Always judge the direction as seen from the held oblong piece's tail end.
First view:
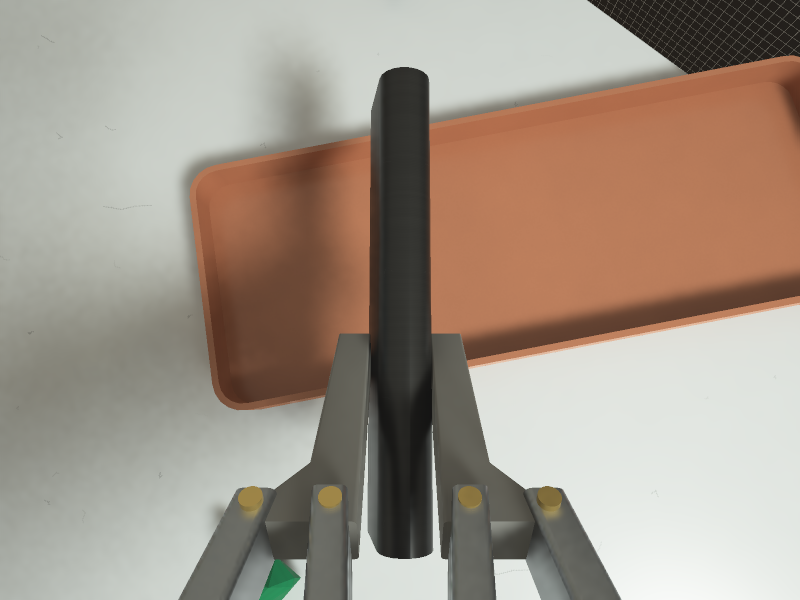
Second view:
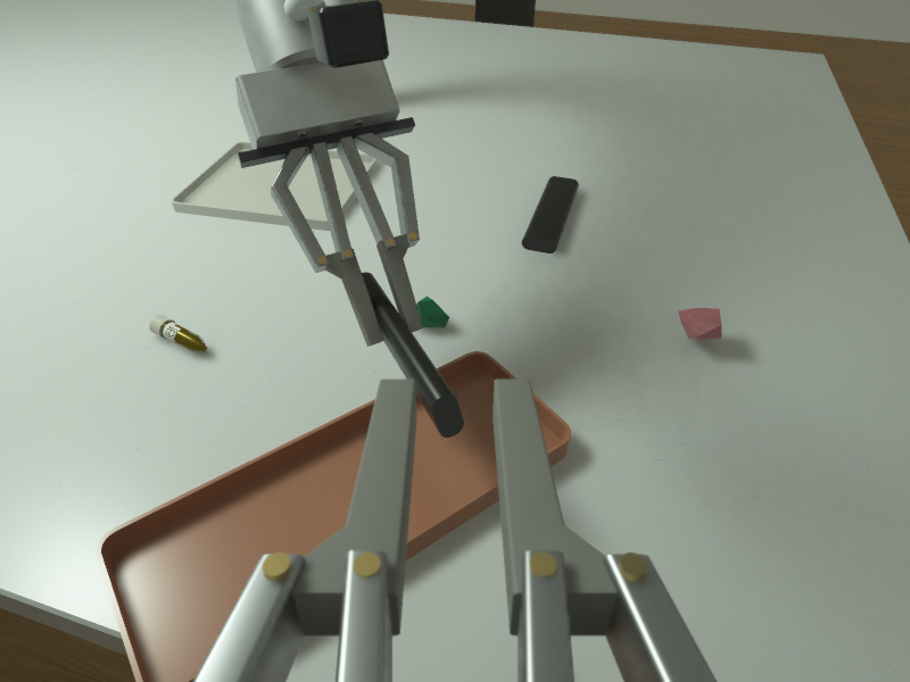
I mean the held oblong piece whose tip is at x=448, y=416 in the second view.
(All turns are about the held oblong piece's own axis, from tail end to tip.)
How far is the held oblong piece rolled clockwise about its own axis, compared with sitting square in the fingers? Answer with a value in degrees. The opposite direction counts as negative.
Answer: +10

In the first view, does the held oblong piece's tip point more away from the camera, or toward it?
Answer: Away
